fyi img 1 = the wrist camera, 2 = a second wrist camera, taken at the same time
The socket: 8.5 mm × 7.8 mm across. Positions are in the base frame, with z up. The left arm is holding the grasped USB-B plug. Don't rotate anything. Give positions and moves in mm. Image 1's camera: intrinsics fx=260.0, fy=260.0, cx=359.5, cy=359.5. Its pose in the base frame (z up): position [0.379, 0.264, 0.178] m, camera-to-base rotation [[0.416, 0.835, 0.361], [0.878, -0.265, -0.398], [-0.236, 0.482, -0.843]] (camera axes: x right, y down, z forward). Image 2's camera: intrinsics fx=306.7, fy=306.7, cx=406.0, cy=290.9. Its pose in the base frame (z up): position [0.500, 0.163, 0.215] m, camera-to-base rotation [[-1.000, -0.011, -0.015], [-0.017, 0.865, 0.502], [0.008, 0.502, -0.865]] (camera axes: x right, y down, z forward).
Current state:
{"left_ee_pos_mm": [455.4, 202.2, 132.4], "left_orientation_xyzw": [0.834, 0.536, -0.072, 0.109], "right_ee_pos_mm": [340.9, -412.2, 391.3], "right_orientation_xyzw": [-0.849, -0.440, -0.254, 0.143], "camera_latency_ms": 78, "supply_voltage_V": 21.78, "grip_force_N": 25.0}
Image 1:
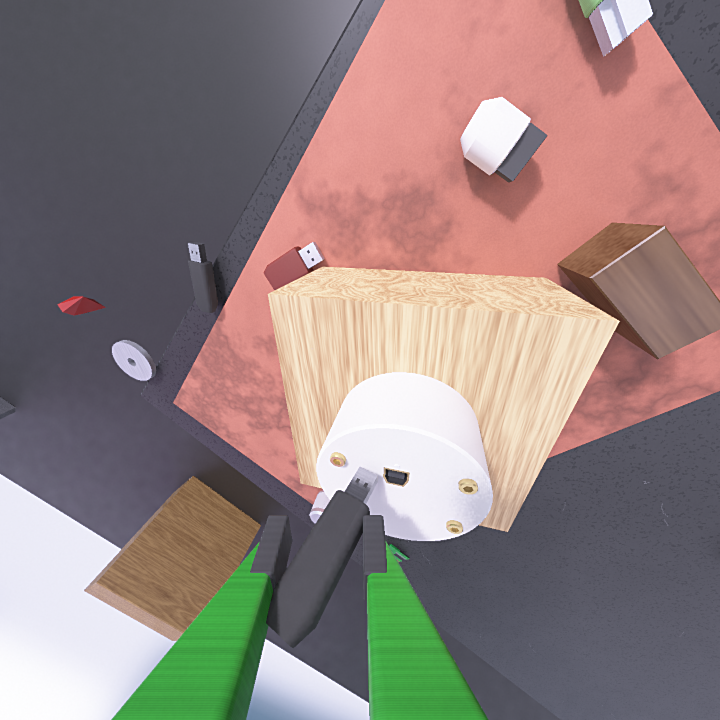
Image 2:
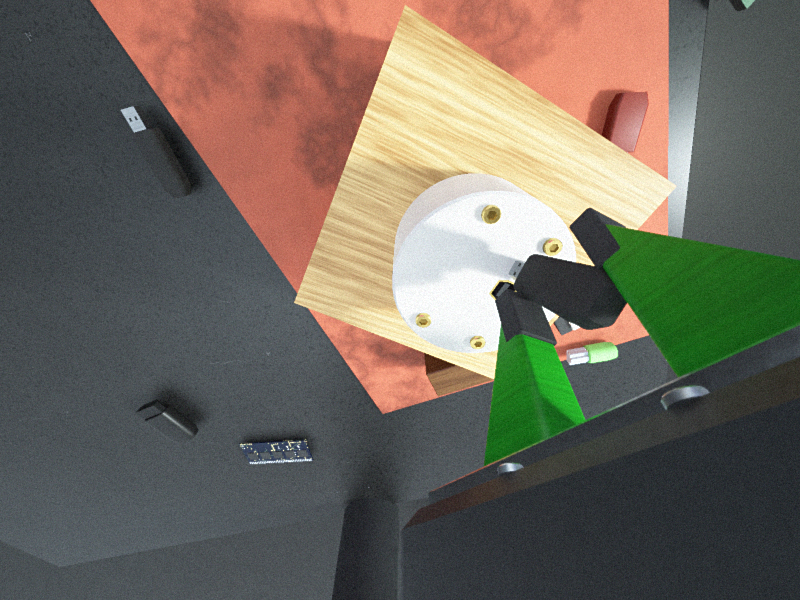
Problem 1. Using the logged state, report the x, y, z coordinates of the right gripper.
[340.9, -412.2, 391.3]
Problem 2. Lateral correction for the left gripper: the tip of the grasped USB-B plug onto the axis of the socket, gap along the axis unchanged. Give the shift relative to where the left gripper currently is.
[4.2, 9.5, 0.0]
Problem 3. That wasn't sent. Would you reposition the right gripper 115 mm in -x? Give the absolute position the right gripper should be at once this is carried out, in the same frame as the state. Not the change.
[225.9, -412.2, 391.3]
